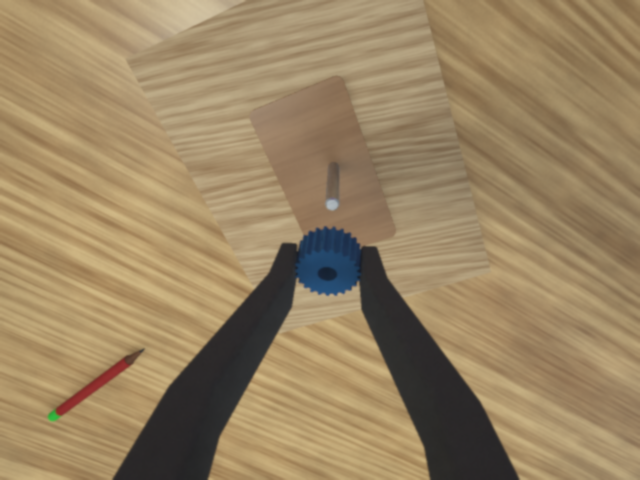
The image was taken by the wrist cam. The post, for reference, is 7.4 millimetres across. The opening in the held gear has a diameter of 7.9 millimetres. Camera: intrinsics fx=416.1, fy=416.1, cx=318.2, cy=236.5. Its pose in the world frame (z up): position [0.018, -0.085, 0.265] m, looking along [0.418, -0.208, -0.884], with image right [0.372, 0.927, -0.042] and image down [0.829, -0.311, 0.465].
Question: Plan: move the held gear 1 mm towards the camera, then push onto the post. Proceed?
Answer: No. Tilt the held gear's tail end 3° right and 13° towards the camera, pivoting on its leading end. Then make that move, and push it straight on.
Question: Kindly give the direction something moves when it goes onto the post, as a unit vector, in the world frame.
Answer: [0.00, 0.00, -1.00]
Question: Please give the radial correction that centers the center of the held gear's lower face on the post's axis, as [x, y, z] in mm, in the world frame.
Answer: [-0.6, 0.6, 0.0]
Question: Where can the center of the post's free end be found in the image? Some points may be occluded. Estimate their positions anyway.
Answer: [332, 205]
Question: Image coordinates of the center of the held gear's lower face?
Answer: [329, 250]
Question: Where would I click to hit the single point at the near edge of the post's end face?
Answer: [332, 199]
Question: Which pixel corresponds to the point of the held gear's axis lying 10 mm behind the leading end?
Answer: [328, 267]
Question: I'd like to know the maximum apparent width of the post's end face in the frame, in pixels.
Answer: 11
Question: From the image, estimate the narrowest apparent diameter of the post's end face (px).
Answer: 10
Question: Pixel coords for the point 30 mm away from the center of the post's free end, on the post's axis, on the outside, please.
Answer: [331, 231]
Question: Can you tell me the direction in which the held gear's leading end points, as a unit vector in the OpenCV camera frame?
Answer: [0.09, -0.65, 0.75]
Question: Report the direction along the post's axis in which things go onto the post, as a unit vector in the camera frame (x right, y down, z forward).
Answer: [0.04, -0.46, 0.88]
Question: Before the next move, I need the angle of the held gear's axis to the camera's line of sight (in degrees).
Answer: 43
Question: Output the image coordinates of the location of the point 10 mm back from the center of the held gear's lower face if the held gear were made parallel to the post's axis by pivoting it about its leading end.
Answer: [329, 262]
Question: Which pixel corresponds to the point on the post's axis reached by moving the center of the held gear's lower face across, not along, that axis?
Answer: [330, 248]
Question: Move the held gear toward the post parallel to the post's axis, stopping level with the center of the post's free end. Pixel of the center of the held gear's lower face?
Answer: [331, 206]
